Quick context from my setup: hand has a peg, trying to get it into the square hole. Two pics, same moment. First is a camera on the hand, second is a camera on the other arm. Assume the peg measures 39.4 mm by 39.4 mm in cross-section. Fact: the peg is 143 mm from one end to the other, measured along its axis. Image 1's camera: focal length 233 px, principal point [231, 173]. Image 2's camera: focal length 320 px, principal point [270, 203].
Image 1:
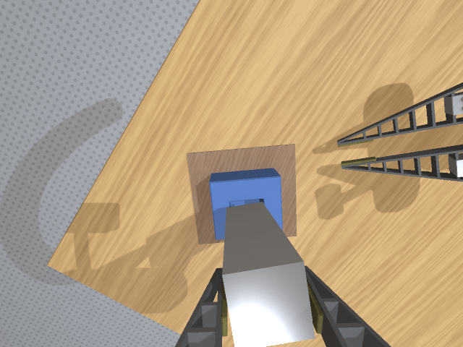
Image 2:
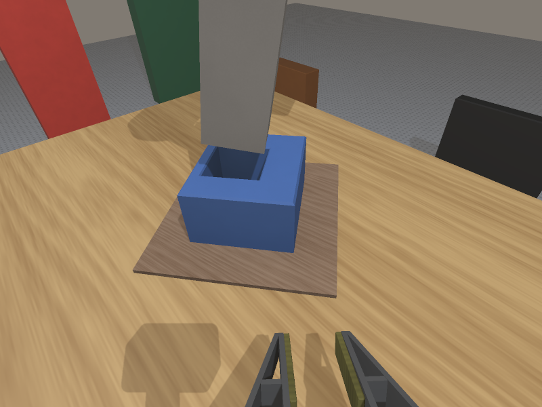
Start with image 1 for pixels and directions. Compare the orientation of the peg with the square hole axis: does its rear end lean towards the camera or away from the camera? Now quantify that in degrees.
towards, 9 degrees
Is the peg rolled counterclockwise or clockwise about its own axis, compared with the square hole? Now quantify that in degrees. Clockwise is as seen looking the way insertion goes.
counterclockwise, 5 degrees
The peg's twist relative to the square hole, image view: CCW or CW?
CCW
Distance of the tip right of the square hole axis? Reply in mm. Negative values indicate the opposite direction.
-1.7
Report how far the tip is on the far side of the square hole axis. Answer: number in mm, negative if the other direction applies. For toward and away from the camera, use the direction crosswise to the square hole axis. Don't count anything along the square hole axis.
-2.5
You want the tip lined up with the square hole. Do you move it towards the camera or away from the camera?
away
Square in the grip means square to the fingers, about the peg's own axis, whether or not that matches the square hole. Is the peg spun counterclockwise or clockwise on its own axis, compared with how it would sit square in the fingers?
counterclockwise
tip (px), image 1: [247, 222]
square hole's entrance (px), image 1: [247, 216]
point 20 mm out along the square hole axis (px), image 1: [249, 223]
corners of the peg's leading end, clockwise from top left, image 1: [226, 207], [262, 201], [267, 236], [232, 242]
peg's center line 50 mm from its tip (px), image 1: [251, 238]
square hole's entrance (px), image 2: [236, 160]
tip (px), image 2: [237, 133]
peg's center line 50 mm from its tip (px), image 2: [243, 54]
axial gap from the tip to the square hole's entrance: 20.5 mm
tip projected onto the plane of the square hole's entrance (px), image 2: [240, 159]
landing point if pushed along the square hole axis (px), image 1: [245, 214]
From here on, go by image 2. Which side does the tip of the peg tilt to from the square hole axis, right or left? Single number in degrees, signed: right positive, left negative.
-9
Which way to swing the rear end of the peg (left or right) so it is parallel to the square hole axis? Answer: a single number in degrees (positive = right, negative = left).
-9
